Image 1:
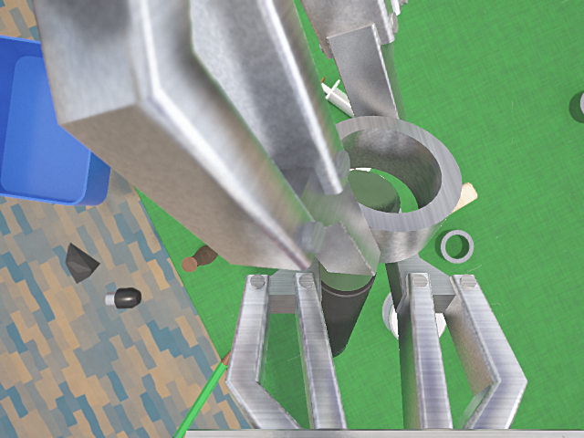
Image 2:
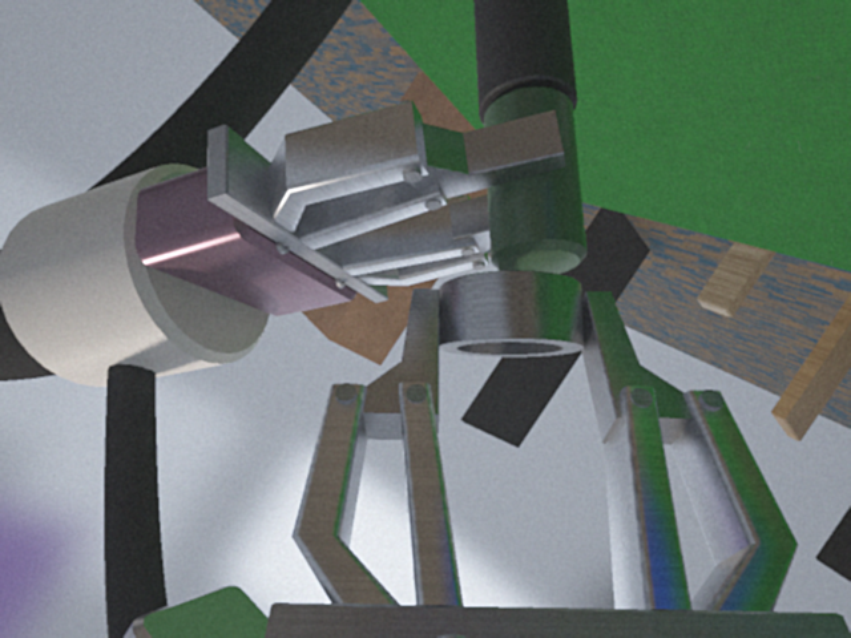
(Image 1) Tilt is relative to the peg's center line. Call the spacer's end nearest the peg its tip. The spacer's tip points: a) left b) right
a
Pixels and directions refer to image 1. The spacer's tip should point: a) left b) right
b
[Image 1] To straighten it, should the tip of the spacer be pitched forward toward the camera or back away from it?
The tip should be pitched forward toward the camera.
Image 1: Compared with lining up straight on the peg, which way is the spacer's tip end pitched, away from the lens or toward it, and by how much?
Away from the lens, 2°
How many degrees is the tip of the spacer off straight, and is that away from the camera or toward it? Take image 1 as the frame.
2°, away from the camera
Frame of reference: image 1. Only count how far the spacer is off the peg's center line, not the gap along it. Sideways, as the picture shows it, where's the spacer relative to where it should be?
Too far right
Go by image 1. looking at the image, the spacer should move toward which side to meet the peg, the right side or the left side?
the left side
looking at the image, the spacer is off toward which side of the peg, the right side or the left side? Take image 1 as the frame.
the right side
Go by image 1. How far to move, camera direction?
8 mm away from the camera.
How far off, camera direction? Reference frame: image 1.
8 mm too close to the camera.
